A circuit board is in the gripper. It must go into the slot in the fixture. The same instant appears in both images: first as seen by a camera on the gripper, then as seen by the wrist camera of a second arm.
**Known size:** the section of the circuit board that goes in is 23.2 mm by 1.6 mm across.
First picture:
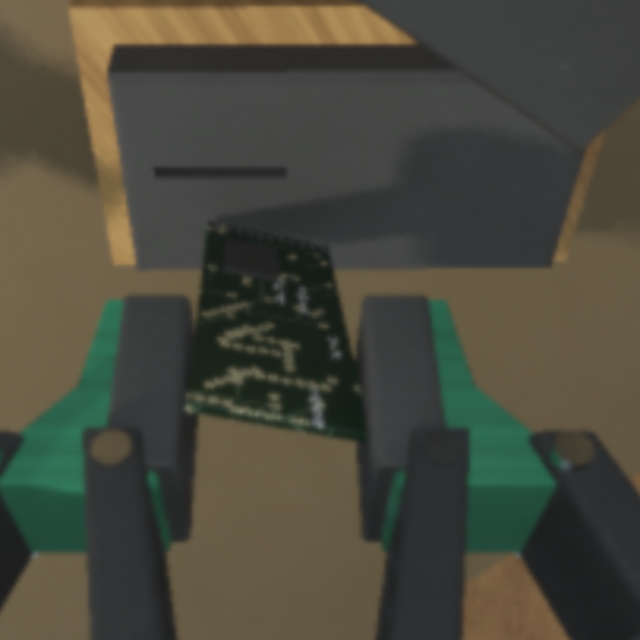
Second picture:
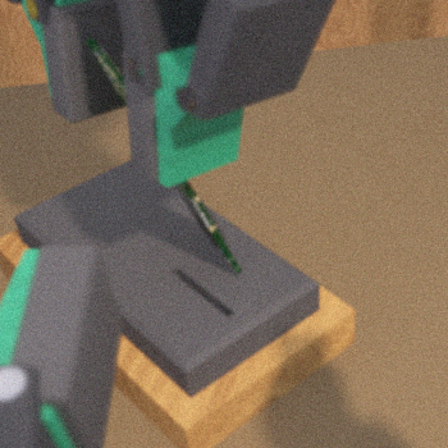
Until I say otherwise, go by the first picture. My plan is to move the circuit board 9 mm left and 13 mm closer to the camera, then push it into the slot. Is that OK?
No. Tilt the circuit board's back end 19° farther from the camera, pivoting on its tip. Roll it 13° counterclockwise, as seen from its back end. Then make that move, and guide it straight in.
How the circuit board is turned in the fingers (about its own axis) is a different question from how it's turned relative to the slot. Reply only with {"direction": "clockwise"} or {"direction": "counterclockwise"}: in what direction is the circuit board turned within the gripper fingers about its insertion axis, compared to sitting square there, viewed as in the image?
{"direction": "clockwise"}
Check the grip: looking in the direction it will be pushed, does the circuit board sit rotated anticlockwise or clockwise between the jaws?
It sits rotated clockwise between the jaws.
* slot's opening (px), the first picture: [220, 172]
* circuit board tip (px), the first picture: [267, 236]
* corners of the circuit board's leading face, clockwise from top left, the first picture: [208, 220], [327, 244], [325, 252], [206, 228]
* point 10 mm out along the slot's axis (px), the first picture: [218, 206]
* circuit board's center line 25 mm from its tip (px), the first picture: [270, 290]
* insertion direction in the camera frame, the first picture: [-0.01, -0.72, 0.70]
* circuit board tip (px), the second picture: [220, 247]
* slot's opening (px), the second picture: [202, 291]
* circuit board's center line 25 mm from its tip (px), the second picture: [184, 188]
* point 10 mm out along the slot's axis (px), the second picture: [197, 262]
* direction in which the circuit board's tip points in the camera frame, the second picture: [0.28, 0.55, 0.79]
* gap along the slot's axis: 2 mm
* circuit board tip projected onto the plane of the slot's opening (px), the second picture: [221, 253]
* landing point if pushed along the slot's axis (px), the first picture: [267, 229]
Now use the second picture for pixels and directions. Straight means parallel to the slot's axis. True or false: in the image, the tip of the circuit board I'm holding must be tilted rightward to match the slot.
False
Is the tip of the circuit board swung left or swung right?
It's swung right.
